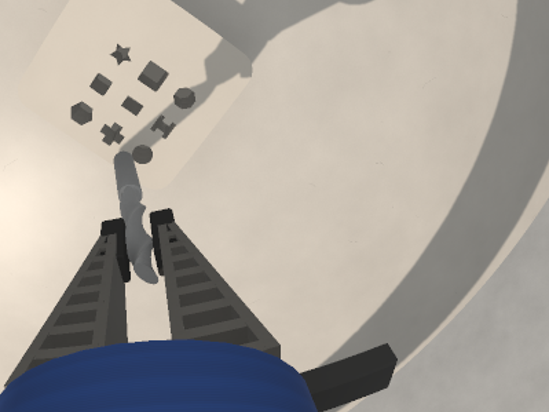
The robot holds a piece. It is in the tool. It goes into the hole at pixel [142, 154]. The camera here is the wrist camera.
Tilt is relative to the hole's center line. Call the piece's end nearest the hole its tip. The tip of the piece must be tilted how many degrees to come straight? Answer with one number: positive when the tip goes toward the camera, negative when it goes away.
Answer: +3.2°
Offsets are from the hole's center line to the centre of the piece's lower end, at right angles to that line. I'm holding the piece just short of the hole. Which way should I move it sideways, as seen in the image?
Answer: Right.
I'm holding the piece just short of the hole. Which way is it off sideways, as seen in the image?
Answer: Left.
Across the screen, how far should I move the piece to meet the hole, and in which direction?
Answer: 9.2 mm to the right
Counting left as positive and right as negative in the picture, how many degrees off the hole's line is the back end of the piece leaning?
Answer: -9.1°
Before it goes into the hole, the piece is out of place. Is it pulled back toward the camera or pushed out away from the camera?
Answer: Pushed out
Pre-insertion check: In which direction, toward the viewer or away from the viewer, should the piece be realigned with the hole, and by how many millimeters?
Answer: Toward the viewer, 4.1 mm
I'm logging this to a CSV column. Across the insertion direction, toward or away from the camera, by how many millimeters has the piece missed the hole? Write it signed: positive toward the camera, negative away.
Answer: -4.1
